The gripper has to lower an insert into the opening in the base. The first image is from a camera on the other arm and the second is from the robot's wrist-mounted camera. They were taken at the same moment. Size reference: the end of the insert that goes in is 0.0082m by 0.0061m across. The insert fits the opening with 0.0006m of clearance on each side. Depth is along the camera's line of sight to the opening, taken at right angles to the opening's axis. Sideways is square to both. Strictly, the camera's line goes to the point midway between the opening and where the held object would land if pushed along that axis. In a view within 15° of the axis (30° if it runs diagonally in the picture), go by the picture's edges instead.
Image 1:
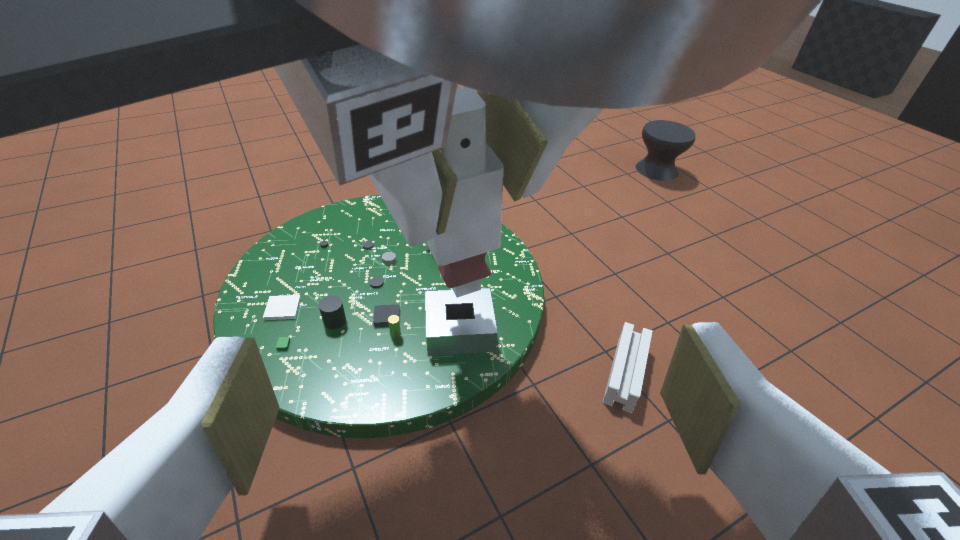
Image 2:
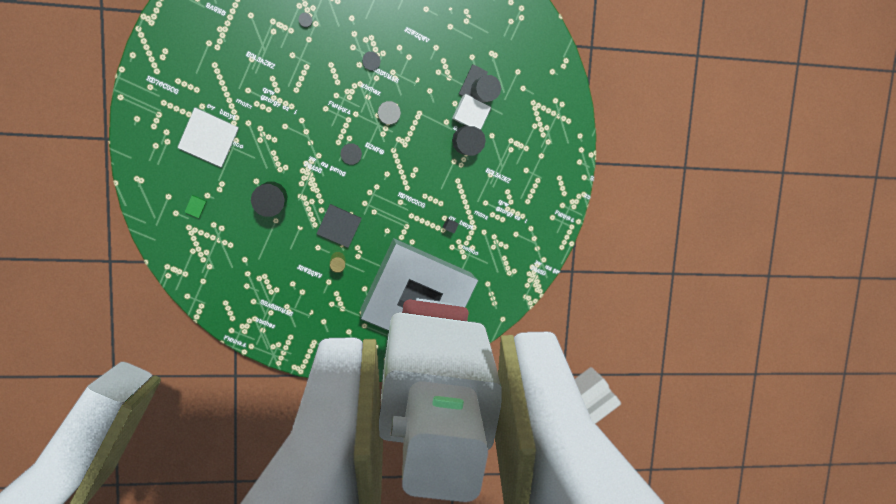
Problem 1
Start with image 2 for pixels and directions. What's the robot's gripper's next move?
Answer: Tilt the insert's back end 7 degrees right, pivoting on its tip. Twist it 17 degrees clockwise, as seen from its back end. Move the insert 1 mm left and 1 mm to the near side. Then push it straight in.
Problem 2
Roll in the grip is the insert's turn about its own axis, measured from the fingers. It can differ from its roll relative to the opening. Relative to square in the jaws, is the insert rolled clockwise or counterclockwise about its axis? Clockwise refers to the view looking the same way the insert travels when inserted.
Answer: Clockwise
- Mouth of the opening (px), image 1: [459, 311]
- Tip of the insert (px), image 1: [465, 287]
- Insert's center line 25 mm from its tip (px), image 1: [462, 229]
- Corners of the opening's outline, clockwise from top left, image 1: [445, 304], [473, 302], [475, 318], [446, 320]
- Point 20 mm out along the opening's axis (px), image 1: [460, 265]
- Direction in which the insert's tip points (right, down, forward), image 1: [0.01, 0.66, 0.75]
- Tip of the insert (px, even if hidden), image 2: [432, 312]
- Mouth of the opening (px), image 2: [420, 299]
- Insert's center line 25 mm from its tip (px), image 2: [435, 356]
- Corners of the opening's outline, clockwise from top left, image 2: [409, 278], [443, 293], [431, 319], [396, 305]
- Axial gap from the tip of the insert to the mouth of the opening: 11 mm
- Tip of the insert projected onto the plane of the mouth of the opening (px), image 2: [426, 301]
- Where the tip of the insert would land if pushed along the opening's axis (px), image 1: [464, 310]
